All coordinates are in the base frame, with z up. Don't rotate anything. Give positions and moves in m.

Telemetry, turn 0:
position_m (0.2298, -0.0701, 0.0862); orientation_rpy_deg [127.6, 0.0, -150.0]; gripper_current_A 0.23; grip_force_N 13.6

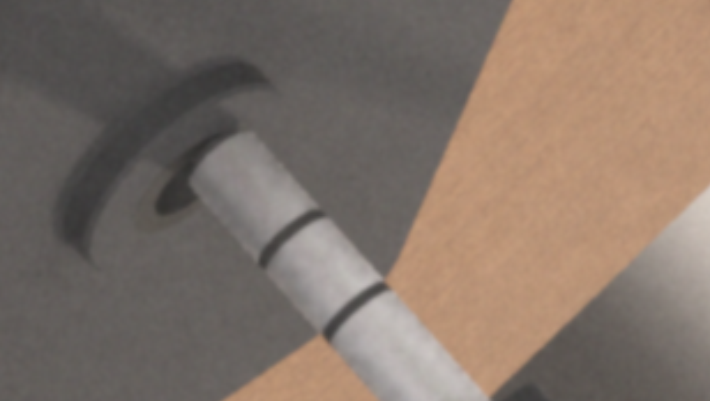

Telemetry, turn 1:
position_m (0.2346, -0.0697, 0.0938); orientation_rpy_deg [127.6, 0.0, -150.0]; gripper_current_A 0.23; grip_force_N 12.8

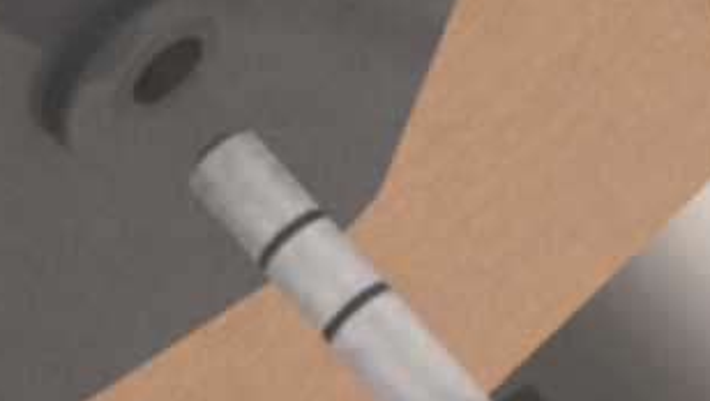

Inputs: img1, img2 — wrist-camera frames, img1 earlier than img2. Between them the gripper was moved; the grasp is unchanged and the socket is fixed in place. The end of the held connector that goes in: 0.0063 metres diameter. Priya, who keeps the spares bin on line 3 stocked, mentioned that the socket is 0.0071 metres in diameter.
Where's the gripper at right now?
(0.2346, -0.0697, 0.0938)
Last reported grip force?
12.8 N
